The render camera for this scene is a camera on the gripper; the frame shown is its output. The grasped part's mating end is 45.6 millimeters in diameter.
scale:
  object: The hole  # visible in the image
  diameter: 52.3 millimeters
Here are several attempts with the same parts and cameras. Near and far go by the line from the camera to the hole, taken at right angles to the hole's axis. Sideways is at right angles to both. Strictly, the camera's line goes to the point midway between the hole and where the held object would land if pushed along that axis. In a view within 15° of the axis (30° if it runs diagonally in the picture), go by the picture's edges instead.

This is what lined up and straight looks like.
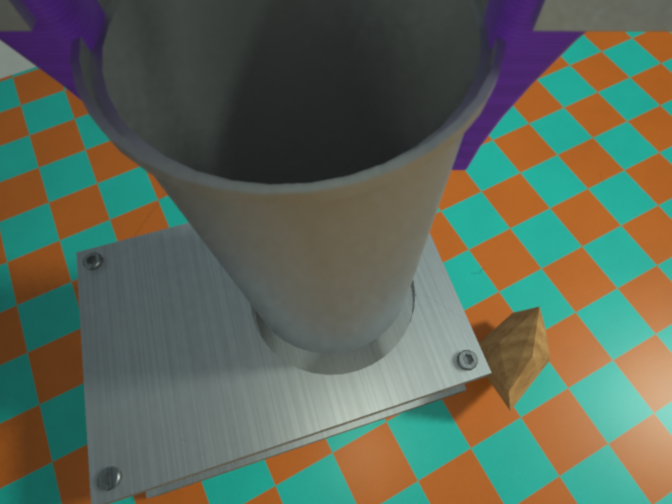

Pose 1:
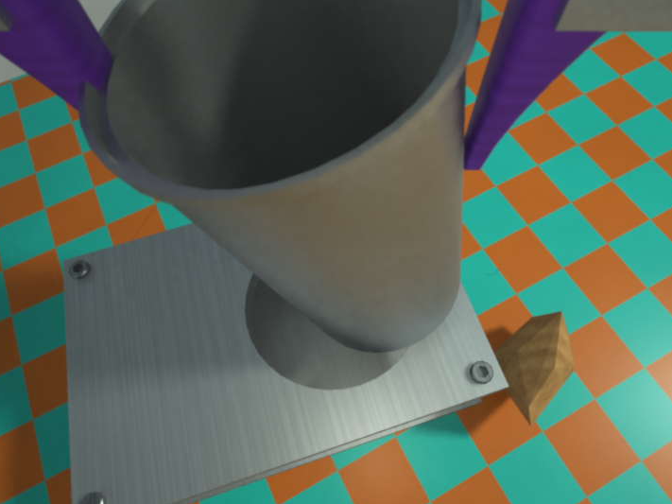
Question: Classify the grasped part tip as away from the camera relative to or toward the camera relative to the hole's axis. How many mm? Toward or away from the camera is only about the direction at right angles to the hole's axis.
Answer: Away, 4.0 mm

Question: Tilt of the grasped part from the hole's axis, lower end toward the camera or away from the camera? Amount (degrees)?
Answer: Toward, 1°

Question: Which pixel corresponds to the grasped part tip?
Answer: [379, 274]

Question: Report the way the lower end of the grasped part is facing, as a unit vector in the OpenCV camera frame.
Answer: [0.22, 0.40, 0.89]

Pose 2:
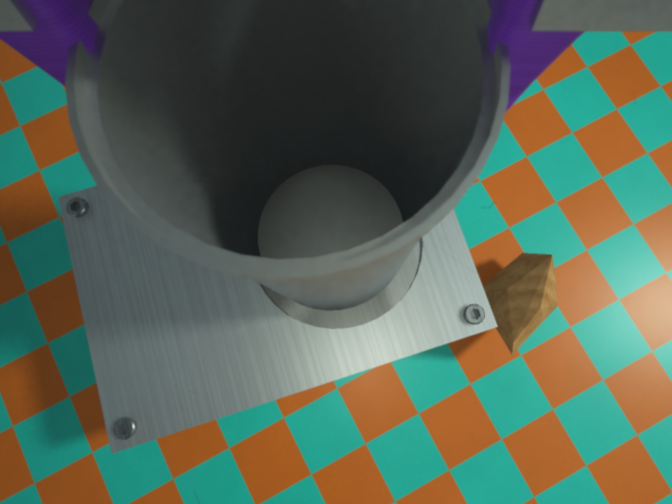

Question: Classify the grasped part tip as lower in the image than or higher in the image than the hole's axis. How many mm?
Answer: Higher, 1.9 mm

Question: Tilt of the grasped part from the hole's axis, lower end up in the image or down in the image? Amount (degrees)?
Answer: 0°

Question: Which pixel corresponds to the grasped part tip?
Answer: [331, 234]

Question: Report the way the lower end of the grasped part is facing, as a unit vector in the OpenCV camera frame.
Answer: [0.00, 0.17, 0.98]

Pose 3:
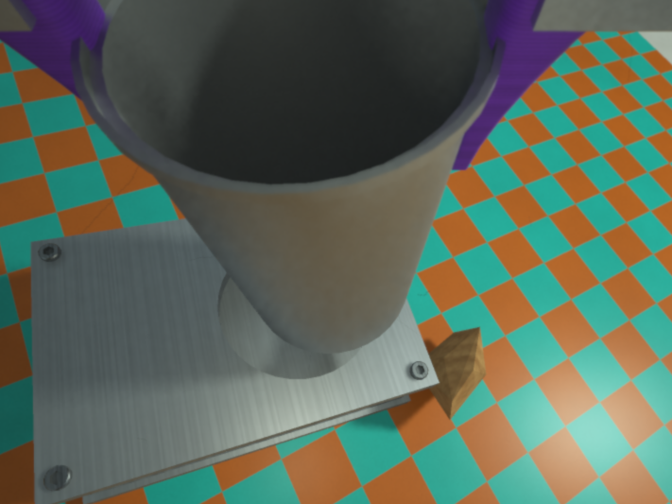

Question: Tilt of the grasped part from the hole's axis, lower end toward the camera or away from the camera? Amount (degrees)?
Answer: Away, 5°

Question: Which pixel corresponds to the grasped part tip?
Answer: [330, 276]

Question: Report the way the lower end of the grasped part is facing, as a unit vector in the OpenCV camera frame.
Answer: [0.00, 0.41, 0.91]

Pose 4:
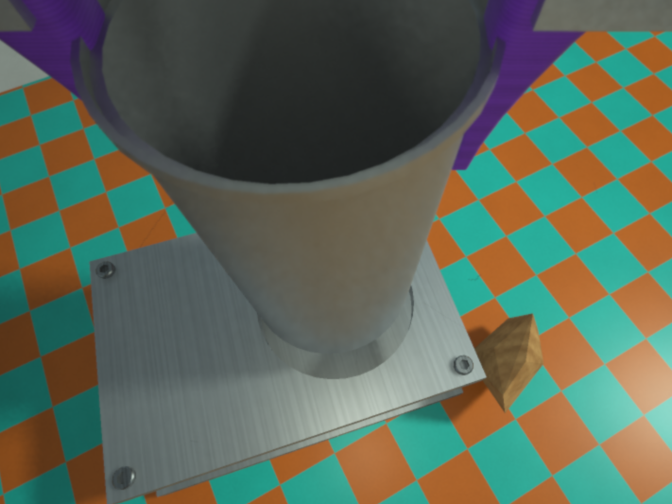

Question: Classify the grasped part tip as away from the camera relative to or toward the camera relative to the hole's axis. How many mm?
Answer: Away, 0.1 mm

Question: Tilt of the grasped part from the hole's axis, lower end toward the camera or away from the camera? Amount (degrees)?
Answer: 0°

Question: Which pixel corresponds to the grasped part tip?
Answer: [330, 276]

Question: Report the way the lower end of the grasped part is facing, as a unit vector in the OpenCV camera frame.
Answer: [0.00, 0.41, 0.91]

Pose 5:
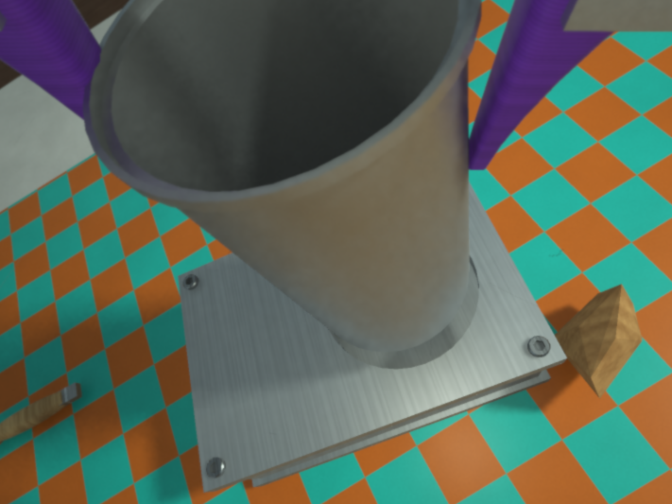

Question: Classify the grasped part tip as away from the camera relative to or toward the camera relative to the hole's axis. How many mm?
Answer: Toward, 2.5 mm

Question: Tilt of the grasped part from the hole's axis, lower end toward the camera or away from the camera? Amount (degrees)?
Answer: 0°

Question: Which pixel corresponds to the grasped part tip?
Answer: [387, 273]

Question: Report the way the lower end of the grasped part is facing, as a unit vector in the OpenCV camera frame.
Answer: [0.25, 0.39, 0.89]

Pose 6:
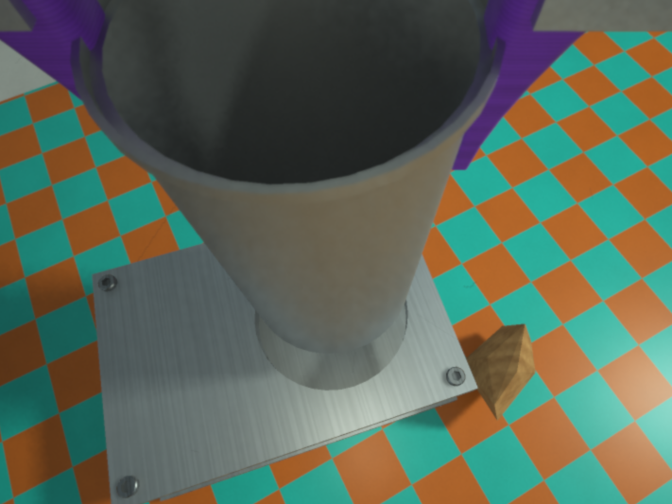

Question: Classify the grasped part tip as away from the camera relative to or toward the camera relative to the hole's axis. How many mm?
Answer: Away, 2.7 mm

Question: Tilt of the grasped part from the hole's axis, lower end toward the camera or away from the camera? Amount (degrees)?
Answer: Toward, 1°

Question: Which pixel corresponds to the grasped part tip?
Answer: [330, 276]

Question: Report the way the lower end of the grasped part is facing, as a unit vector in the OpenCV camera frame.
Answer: [0.00, 0.41, 0.91]

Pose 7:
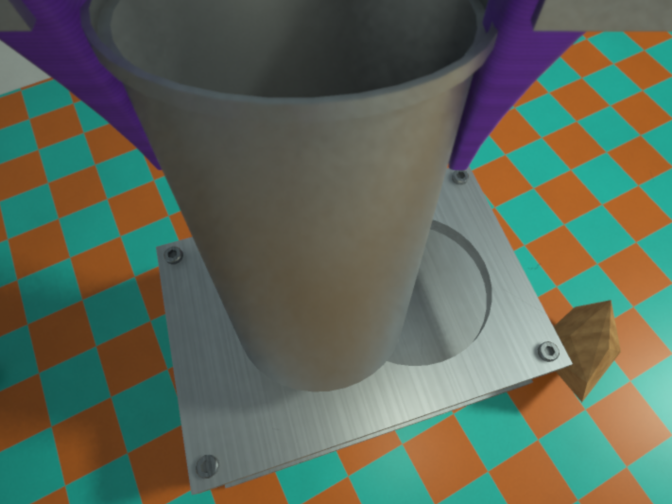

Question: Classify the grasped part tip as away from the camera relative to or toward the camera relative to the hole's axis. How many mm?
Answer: Toward, 16.3 mm

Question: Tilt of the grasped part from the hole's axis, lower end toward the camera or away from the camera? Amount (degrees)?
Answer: Toward, 13°

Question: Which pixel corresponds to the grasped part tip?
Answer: [321, 312]

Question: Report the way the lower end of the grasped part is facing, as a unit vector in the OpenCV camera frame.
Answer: [-0.03, 0.60, 0.80]
